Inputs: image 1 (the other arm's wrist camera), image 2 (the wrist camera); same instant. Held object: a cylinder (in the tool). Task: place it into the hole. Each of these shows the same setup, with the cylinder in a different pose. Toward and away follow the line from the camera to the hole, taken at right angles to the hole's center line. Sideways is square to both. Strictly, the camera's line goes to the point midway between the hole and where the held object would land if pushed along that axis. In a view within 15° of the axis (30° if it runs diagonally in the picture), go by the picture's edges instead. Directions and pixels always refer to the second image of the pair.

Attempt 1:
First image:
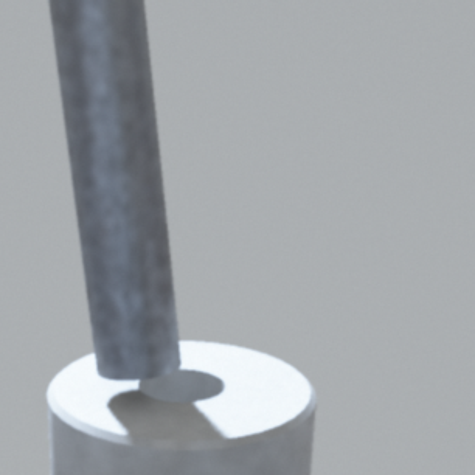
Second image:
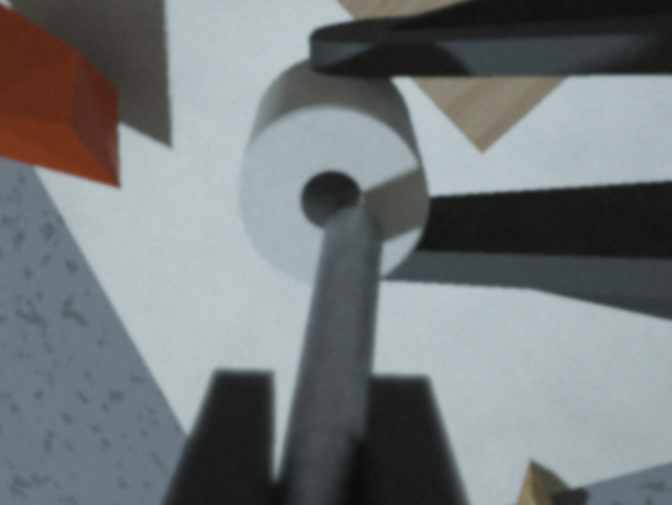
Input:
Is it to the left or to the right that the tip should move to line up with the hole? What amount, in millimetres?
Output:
1.9 mm left
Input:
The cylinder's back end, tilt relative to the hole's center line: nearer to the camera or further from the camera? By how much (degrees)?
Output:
6.8° further
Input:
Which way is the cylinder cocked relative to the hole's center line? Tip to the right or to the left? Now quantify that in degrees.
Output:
4.3° right
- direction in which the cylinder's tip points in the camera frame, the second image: [0.10, -0.39, 0.92]

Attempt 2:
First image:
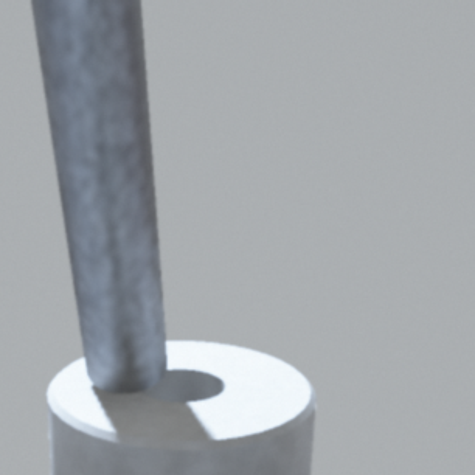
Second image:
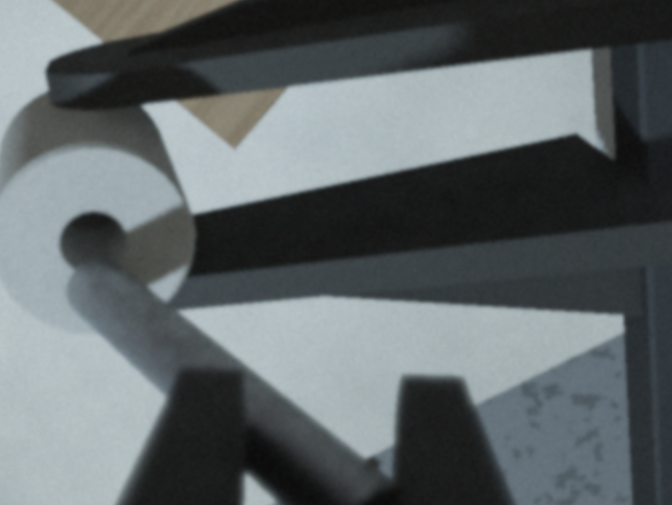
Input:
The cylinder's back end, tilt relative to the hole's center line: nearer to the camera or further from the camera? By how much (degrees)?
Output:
2.0° further
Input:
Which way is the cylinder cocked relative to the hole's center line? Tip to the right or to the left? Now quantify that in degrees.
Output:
20.1° left
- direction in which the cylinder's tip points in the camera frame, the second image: [-0.54, -0.25, 0.80]

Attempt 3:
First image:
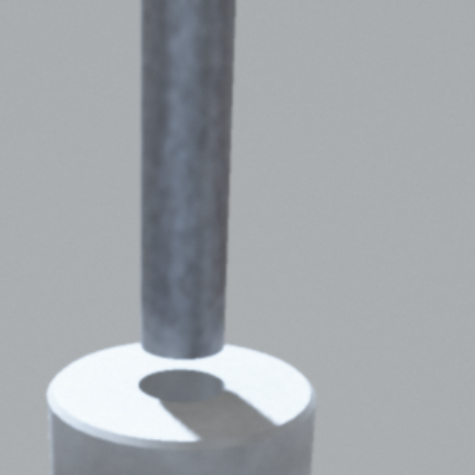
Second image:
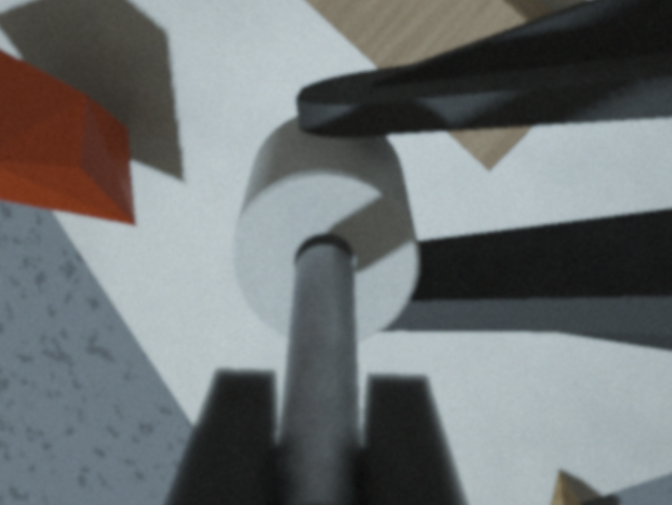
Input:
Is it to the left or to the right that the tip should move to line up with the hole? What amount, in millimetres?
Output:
0.0 mm
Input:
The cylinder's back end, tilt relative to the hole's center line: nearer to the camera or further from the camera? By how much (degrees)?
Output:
0.0°
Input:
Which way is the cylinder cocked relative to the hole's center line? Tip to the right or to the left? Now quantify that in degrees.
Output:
0.0°
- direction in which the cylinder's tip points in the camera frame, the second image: [0.03, -0.27, 0.96]

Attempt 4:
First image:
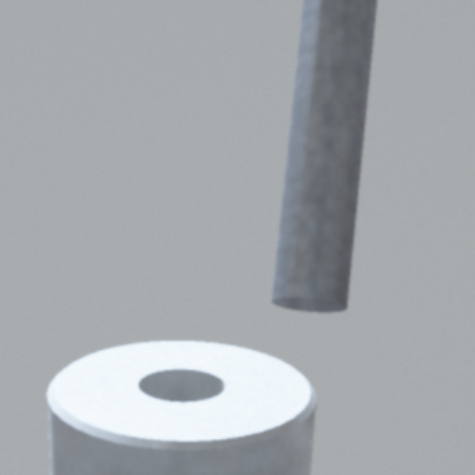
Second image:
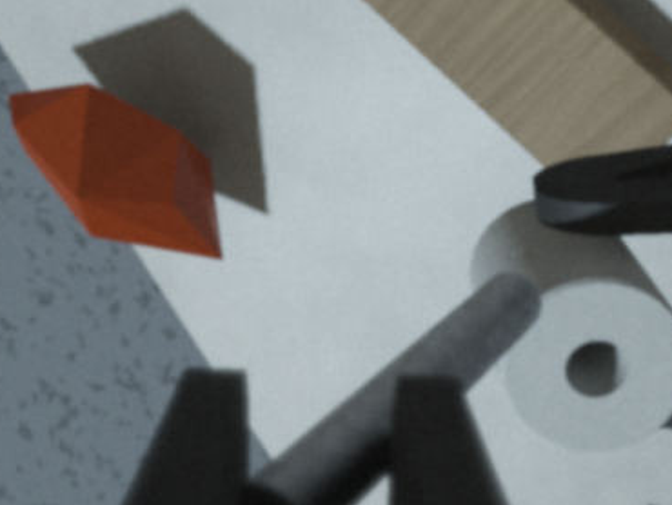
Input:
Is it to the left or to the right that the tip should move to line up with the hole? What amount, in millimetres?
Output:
4.4 mm right
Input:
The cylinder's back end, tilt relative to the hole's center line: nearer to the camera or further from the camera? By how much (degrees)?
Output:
14.5° nearer
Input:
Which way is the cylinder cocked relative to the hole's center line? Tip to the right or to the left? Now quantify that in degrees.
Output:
24.4° right
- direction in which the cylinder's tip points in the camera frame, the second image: [0.49, -0.20, 0.85]
